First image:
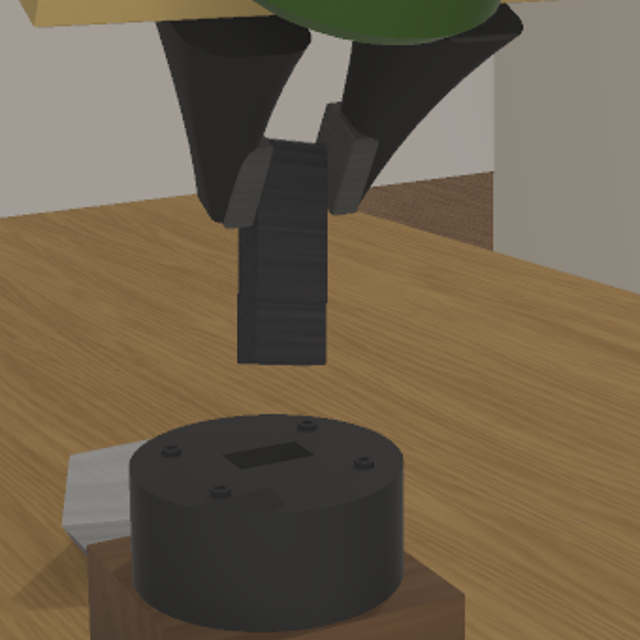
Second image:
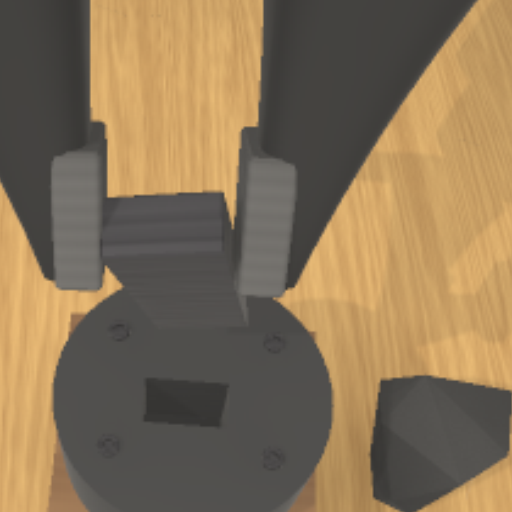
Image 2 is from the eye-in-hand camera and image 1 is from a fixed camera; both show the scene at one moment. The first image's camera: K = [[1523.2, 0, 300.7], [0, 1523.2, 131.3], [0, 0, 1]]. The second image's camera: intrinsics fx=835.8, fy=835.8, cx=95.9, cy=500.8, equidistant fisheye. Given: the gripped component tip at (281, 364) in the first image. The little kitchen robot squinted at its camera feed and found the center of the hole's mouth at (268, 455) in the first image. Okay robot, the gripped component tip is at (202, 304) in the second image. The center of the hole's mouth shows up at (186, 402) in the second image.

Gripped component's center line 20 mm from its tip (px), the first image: (282, 262)
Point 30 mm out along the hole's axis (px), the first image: (265, 312)
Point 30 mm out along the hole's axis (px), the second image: (195, 329)
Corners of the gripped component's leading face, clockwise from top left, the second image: (158, 283), (246, 280), (247, 327), (158, 328)
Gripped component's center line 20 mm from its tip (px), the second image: (187, 274)
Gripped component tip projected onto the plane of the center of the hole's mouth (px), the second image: (194, 359)
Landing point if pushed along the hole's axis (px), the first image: (283, 471)
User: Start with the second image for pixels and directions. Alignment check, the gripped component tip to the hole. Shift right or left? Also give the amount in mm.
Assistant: Left, 1 mm
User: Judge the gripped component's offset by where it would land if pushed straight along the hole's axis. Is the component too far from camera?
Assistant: Yes
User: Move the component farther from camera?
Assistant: No
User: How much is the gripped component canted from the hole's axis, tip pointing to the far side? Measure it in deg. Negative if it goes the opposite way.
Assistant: 18
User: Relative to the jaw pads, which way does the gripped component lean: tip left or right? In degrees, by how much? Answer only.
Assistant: Right, 10 degrees
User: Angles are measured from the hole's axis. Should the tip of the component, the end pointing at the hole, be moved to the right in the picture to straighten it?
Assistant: No
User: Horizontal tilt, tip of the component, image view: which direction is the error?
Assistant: Right
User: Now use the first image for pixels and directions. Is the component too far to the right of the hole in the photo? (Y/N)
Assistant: Y
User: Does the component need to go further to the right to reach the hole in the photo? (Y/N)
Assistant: N
